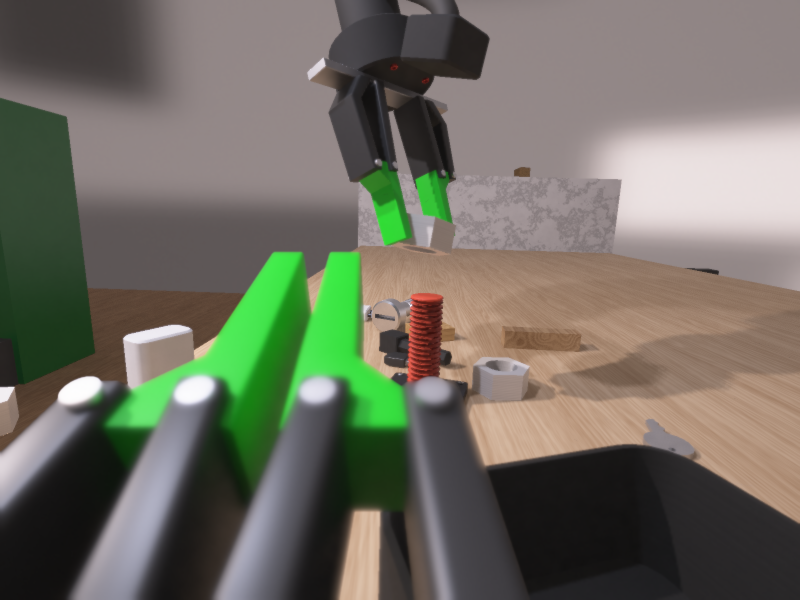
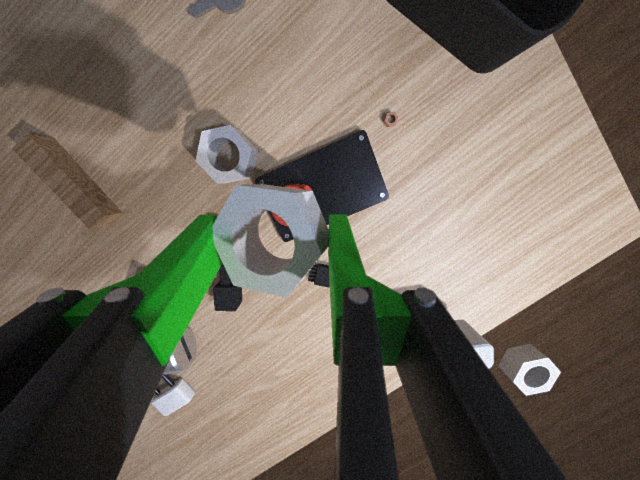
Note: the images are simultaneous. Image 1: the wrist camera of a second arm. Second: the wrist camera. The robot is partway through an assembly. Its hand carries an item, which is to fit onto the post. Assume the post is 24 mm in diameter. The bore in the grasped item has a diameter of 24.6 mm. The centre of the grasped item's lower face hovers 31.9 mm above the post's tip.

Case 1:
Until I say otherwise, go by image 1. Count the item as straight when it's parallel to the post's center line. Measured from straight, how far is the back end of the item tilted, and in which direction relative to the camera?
11°, away from the camera

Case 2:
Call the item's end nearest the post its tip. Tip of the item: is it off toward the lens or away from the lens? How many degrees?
Toward the lens, 11°

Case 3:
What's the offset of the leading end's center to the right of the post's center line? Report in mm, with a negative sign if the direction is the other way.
-6.6

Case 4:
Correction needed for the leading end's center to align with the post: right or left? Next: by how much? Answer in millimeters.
6.6 mm right

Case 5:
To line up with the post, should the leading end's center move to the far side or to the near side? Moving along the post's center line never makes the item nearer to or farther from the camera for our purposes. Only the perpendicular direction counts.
near side

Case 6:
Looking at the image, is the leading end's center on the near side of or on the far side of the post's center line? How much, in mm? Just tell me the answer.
4.3 mm to the far side
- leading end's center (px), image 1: [419, 249]
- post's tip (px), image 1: [427, 295]
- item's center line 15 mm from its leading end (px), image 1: [423, 228]
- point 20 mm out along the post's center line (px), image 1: [428, 267]
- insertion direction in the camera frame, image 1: [-0.03, 0.98, 0.20]
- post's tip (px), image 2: [290, 206]
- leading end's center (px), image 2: [283, 232]
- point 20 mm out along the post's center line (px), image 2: [285, 210]
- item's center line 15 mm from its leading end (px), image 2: [268, 239]
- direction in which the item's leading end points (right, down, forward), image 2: [0.24, -0.23, 0.94]
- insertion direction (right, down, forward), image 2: [0.00, -0.23, 0.97]
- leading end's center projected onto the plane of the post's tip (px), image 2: [292, 220]
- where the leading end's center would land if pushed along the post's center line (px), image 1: [417, 294]
